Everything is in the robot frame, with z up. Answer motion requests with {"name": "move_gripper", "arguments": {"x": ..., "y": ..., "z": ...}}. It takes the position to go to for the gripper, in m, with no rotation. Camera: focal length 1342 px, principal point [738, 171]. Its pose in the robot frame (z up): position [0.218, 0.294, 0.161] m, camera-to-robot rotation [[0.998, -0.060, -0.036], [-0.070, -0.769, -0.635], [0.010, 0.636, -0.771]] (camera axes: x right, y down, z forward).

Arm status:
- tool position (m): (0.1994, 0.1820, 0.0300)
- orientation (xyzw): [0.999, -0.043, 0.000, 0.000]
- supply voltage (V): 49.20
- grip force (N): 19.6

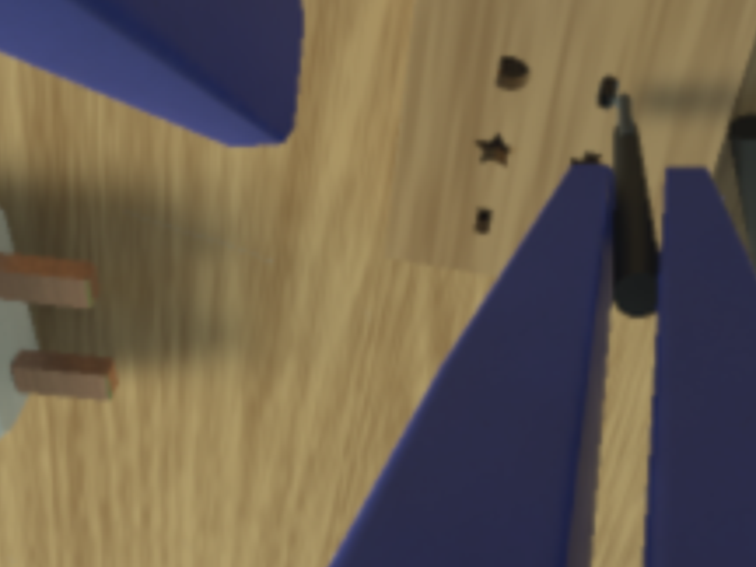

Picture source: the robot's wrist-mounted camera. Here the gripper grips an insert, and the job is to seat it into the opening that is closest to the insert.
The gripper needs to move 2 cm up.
{"name": "move_gripper", "arguments": {"x": 0.1994, "y": 0.1820, "z": 0.0500}}
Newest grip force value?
19.6 N
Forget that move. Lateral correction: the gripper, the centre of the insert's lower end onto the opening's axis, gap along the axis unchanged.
{"name": "move_gripper", "arguments": {"x": 0.1972, "y": 0.1837, "z": 0.0300}}
